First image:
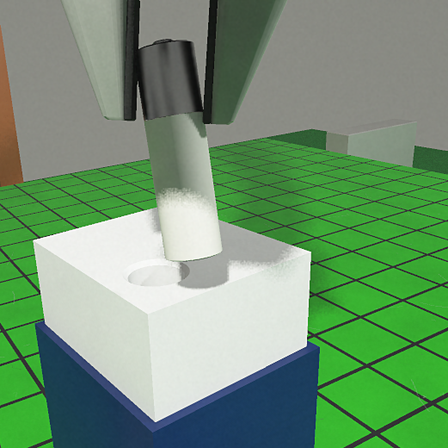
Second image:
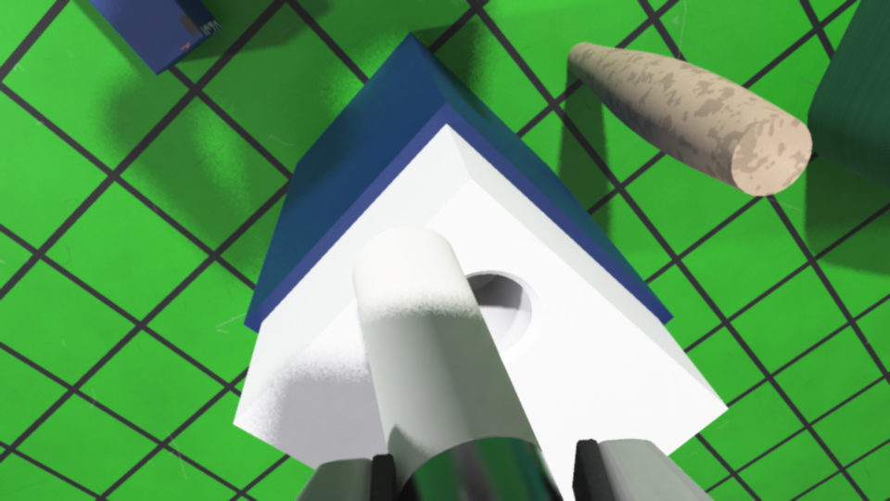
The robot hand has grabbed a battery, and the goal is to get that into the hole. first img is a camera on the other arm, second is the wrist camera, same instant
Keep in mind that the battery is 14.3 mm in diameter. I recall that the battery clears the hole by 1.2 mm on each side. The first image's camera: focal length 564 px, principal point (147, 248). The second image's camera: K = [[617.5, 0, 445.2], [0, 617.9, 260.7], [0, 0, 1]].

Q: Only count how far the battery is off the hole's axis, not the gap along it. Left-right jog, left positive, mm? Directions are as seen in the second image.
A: -10.1 mm
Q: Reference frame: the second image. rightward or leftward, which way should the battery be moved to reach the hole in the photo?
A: rightward
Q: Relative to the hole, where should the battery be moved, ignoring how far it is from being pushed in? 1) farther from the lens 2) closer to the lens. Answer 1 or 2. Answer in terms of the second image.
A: 1
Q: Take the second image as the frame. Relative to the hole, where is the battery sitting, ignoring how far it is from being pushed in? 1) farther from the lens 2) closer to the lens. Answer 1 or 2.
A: 2
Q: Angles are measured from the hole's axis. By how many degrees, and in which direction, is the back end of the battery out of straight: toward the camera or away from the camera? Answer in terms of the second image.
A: 11°, away from the camera
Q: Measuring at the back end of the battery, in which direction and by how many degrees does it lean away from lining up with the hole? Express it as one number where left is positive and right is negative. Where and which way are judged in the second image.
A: -6°
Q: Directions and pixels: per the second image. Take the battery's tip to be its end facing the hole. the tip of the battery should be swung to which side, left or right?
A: right
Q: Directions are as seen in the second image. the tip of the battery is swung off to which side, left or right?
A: left
